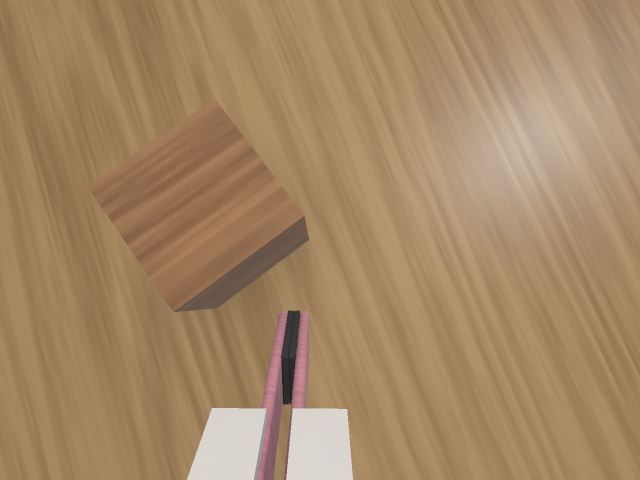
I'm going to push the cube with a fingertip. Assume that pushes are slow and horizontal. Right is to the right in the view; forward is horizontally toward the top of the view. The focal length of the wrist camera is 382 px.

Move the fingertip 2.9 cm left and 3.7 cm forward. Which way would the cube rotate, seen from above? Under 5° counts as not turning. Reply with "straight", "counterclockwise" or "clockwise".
straight

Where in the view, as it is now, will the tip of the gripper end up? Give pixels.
(224, 237)

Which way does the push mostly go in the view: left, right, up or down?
up

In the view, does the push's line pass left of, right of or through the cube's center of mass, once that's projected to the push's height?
Through it

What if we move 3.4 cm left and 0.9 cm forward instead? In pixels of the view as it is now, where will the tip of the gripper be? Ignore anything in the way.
(208, 307)

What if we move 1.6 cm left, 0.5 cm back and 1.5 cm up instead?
(244, 351)

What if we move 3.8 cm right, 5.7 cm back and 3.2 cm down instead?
(382, 455)
